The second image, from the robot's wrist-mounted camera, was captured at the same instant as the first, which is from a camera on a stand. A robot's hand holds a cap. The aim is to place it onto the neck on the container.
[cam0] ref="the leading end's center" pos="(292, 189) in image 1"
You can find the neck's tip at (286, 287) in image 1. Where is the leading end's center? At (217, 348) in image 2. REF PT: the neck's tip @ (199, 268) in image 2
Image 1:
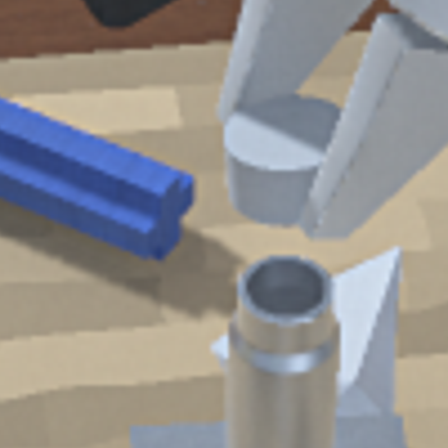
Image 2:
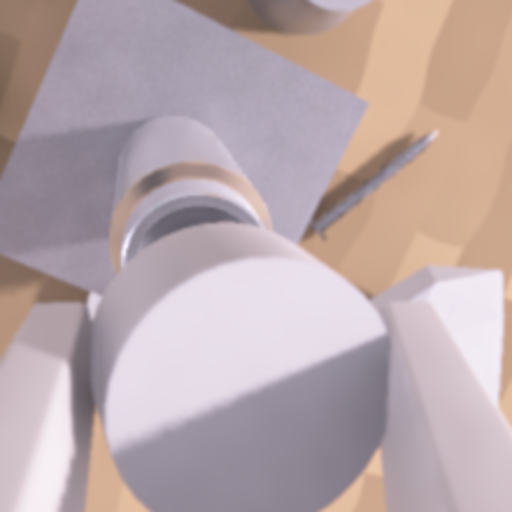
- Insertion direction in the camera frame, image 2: [-0.16, -0.28, 0.95]
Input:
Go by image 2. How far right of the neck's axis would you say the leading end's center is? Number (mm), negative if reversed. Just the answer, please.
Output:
-0.3
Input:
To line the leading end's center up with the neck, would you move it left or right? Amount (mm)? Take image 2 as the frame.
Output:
Right, 0.3 mm
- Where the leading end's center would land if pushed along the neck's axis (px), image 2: (198, 272)
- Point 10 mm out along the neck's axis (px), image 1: (287, 254)
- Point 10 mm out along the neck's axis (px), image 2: (204, 289)
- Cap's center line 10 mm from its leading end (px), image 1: (289, 149)
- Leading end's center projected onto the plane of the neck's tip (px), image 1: (289, 287)
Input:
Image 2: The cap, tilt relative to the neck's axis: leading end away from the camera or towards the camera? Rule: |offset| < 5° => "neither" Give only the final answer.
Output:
neither
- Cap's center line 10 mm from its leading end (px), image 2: (244, 385)
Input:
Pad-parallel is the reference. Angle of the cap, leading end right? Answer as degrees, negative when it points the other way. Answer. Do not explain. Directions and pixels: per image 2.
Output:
-16
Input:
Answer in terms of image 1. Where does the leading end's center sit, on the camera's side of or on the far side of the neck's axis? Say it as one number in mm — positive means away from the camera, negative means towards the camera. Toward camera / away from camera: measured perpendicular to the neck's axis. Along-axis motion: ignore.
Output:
0.2
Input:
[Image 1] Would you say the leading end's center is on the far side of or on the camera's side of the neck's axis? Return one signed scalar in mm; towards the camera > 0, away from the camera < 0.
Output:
-0.2
